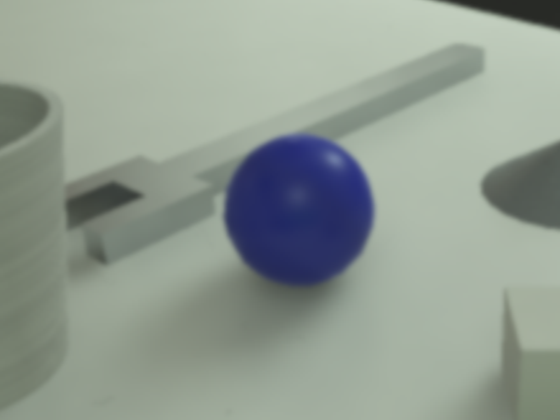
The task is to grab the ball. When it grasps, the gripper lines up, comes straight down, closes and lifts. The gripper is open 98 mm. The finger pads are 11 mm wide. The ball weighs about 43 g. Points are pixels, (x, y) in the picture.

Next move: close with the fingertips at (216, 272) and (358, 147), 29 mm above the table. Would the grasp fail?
No
